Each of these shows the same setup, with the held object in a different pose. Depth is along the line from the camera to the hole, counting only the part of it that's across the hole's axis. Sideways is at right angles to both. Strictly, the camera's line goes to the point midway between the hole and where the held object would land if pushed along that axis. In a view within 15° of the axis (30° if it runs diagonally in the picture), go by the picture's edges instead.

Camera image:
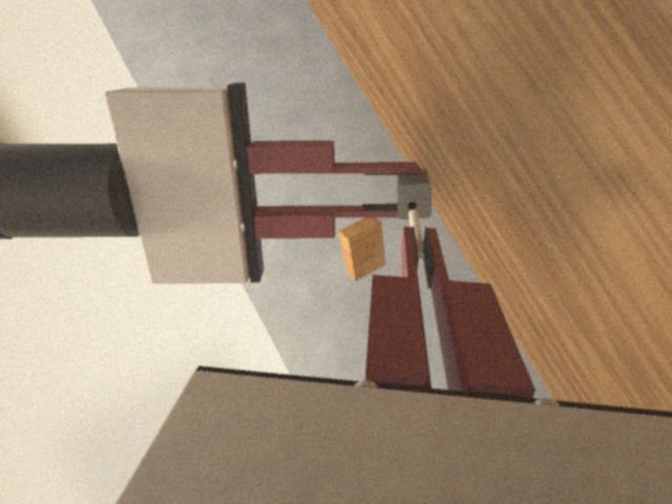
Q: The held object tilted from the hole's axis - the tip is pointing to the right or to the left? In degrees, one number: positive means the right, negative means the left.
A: 0
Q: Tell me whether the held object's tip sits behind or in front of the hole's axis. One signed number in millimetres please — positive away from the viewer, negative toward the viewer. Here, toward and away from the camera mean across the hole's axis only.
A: 0
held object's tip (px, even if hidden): [413, 213]

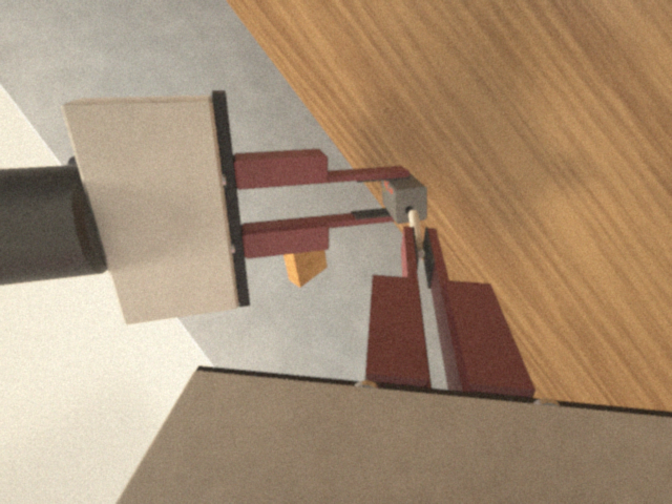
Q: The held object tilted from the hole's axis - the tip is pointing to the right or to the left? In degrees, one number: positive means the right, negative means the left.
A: 15
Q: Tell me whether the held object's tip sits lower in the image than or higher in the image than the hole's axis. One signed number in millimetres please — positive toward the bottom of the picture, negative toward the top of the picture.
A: -2
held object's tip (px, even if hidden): [413, 213]

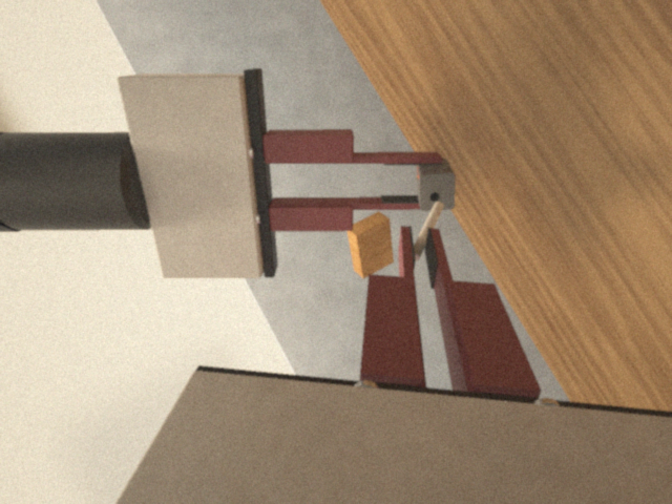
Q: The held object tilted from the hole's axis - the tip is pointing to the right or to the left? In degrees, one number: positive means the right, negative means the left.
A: 20
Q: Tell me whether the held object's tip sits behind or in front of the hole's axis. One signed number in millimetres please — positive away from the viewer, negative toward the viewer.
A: 2
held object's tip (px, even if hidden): [439, 205]

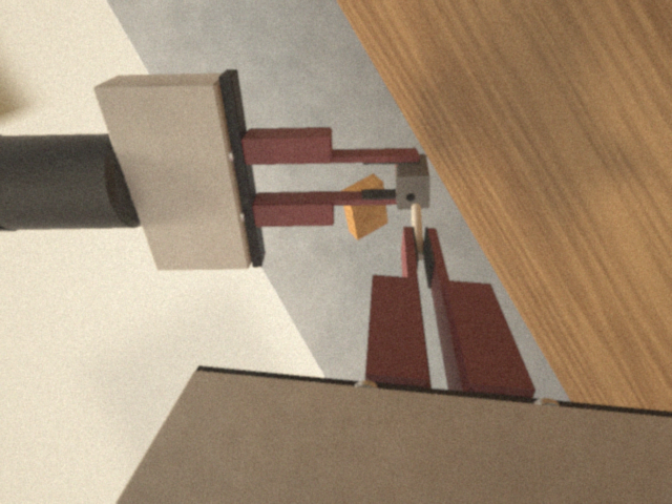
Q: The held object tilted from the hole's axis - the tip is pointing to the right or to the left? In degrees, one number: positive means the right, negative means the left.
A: 1
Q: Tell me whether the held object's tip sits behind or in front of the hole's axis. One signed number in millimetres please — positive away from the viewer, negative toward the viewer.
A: -1
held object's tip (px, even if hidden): [416, 207]

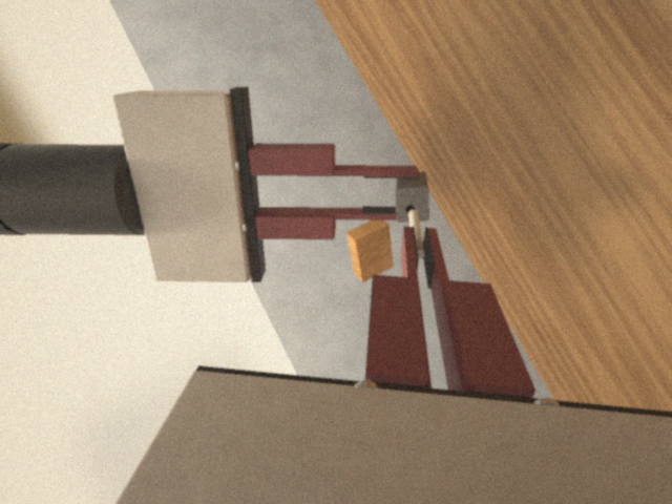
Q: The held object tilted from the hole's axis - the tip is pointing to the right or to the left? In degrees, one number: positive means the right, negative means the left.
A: -2
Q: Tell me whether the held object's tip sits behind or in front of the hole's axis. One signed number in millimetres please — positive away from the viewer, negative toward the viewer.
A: -2
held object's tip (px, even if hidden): [413, 213]
